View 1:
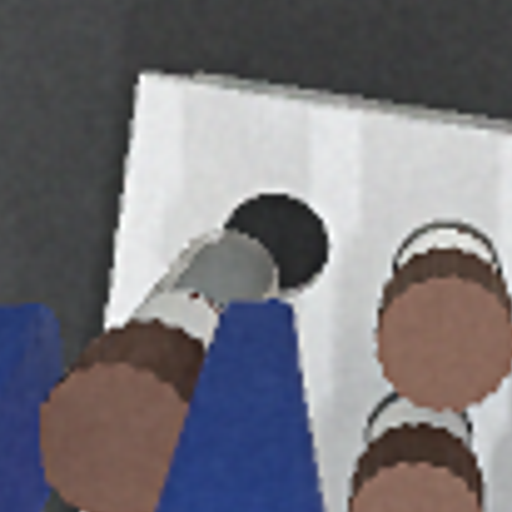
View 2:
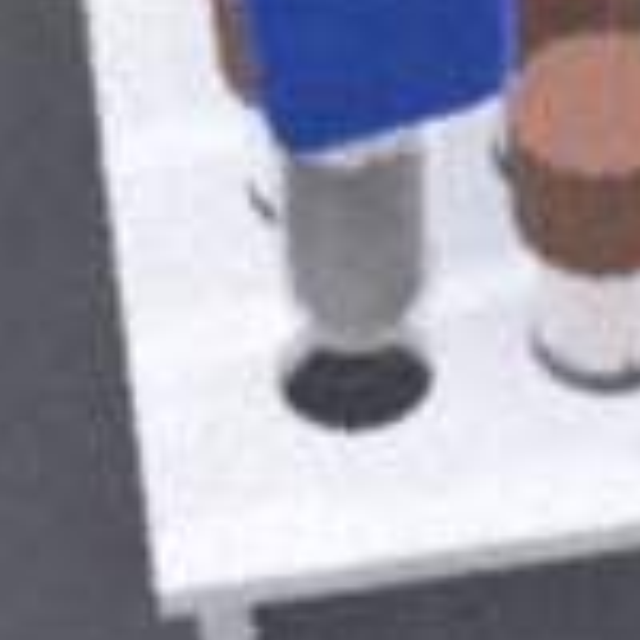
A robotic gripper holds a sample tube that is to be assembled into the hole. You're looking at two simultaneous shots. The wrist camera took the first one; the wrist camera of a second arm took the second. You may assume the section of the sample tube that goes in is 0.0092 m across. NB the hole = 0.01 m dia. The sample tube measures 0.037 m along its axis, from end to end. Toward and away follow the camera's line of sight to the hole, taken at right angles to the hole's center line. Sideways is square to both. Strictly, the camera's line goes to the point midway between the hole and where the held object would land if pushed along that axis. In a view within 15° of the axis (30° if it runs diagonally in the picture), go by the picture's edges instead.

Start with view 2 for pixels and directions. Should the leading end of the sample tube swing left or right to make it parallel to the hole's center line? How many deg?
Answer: 2.4° right

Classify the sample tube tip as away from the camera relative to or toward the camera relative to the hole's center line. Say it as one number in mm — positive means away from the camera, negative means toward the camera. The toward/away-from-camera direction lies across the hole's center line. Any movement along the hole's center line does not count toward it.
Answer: -3.0

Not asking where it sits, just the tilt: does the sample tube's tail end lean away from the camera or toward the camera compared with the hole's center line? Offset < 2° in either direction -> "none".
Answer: toward

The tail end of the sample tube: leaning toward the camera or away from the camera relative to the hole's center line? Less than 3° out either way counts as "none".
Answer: toward
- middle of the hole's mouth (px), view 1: (274, 246)
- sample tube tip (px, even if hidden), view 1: (228, 277)
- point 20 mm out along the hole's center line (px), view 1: (253, 311)
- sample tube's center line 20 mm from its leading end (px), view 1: (175, 357)
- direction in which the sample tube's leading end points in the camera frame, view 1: [0.10, -0.20, 0.97]
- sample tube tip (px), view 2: (357, 293)
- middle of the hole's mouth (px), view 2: (356, 370)
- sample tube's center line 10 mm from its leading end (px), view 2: (354, 190)
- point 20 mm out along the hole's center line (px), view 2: (332, 150)
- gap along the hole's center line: 10.7 mm
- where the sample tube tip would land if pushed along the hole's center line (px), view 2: (368, 406)
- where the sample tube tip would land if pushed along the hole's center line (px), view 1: (241, 245)

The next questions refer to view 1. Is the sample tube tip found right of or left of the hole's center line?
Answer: left
